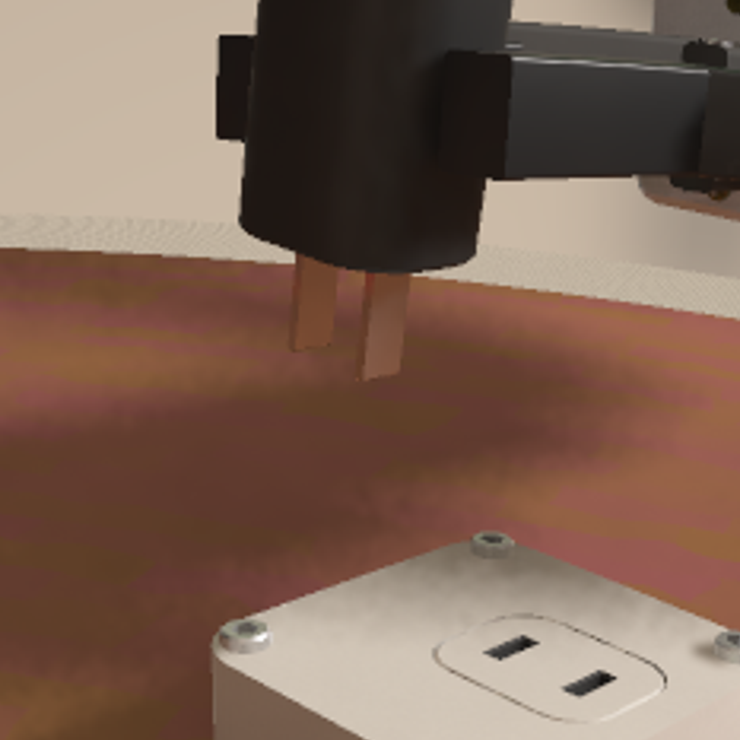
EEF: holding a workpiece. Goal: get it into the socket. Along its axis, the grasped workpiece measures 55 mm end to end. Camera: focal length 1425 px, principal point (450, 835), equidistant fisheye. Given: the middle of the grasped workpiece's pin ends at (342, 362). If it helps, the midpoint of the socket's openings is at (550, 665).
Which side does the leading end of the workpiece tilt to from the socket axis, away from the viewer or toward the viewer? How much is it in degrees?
Away, 4°
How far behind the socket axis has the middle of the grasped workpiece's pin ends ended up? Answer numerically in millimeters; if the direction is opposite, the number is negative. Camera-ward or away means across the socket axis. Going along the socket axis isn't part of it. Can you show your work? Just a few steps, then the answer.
Leading end at (342, 362), socket at (550, 665)
Gap along the axis ≈ 31.9 mm
Pushed straight in, it lands at (336, 588)
Its miss has a component of 64.3 px away from the viewer
Scale that way ≈ 3.29 px/mm
Offset = 64.3 / 3.29 = 19.5 mm
Final answer: +19.5
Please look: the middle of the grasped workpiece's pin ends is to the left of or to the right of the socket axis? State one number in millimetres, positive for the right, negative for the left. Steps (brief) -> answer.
Leading end at (342, 362), socket at (550, 665)
Gap along the axis ≈ 31.9 mm
Pushed straight in, it lands at (336, 588)
Its miss has a component of 217.8 px to the left
Scale that way ≈ 7.69 px/mm
Offset = 217.8 / 7.69 = 28.3 mm
Final answer: -28.3
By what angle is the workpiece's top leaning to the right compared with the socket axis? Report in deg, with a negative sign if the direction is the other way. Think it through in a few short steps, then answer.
Leading end at (342, 362)
30 mm back along its center line: (367, 133)
If it were straight, that would be at (350, 130)
The difference has a component of 18.4 px to the right
At about 8.31 px/mm, that's 18.4 / 8.31 = 2.2 mm
Its top leans asin(2.2 / 30) = 4° that way, so its leading end points to the left
Final answer: +4
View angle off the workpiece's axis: 71°
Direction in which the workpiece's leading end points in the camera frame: [-0.13, 0.78, 0.61]
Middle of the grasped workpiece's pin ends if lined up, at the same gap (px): (574, 419)
